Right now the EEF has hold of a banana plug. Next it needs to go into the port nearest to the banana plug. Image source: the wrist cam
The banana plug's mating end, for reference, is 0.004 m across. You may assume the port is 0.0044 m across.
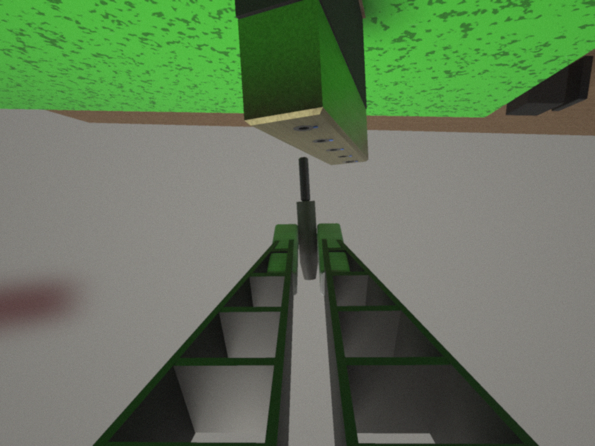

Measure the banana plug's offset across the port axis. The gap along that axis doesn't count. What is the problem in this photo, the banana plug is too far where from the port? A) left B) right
A
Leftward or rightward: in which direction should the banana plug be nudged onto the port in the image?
Rightward
